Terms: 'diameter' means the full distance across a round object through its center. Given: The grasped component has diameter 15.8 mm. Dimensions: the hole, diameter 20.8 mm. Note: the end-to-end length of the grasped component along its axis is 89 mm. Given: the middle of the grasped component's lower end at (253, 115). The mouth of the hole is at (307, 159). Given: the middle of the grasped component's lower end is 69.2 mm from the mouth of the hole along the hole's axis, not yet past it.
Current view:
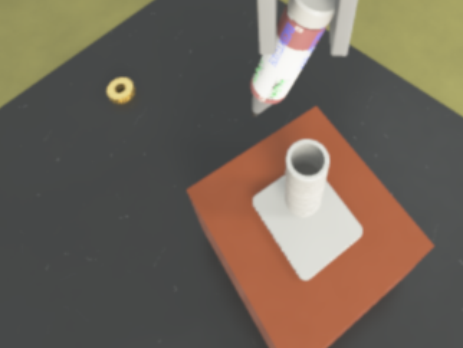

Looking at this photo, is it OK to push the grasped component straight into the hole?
No. Tilt the grasped component's top 15.8 degrees left, pivoting on its lower end. Move the grasped component 29 mm right and 9 mm away from the camera. Then guide it straight in.
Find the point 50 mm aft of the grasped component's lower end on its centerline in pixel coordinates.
(283, 58)
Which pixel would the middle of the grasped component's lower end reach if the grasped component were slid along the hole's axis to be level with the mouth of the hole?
(258, 172)
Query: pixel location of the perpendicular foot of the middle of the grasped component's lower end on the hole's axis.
(315, 100)
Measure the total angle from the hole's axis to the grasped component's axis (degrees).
15.9 degrees
